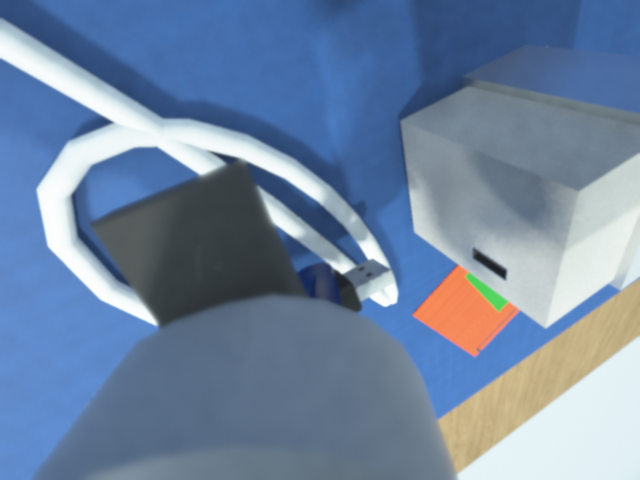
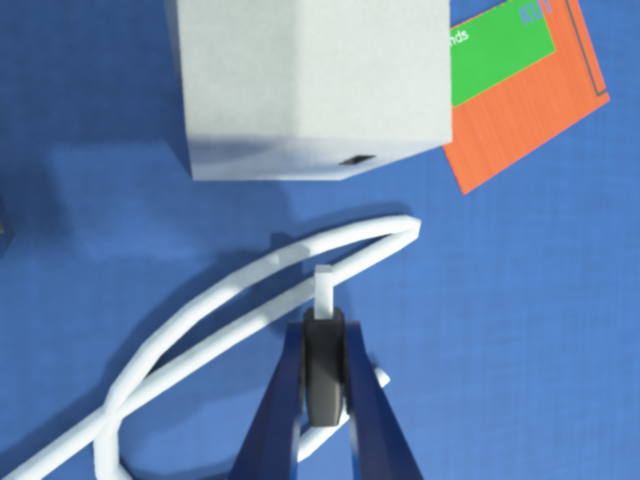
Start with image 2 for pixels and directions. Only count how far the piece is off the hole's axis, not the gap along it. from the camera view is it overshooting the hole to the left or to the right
to the left
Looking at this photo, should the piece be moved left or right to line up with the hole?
It should be moved right.
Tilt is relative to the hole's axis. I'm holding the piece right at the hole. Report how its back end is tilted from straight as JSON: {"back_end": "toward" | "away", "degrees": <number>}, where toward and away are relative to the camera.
{"back_end": "away", "degrees": 2}
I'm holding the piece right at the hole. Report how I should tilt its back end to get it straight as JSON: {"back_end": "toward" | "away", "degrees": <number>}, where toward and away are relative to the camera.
{"back_end": "toward", "degrees": 2}
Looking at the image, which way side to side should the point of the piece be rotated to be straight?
Left
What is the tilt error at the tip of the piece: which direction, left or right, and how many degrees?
Right, 2°
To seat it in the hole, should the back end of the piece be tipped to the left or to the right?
right
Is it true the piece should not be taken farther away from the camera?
Yes
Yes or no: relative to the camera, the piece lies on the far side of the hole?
Yes
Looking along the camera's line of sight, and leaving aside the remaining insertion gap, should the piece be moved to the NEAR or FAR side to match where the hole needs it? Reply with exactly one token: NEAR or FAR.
NEAR
